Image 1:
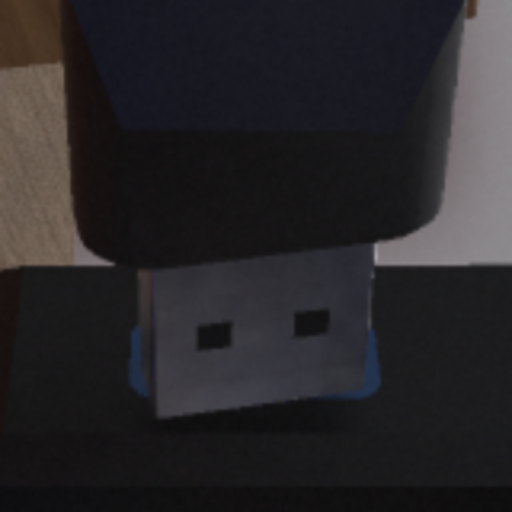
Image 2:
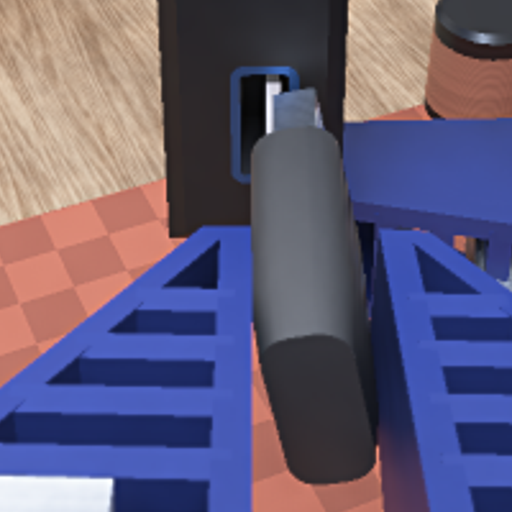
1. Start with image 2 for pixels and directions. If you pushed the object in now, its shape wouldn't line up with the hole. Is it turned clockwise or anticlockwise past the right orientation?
It's turned anticlockwise past it.
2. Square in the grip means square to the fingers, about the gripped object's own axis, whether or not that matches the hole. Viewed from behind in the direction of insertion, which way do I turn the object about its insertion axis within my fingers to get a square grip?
Clockwise
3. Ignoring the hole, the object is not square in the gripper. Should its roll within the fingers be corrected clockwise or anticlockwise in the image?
Clockwise
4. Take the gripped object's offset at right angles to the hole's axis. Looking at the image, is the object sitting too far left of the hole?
No
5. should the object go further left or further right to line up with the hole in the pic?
further left
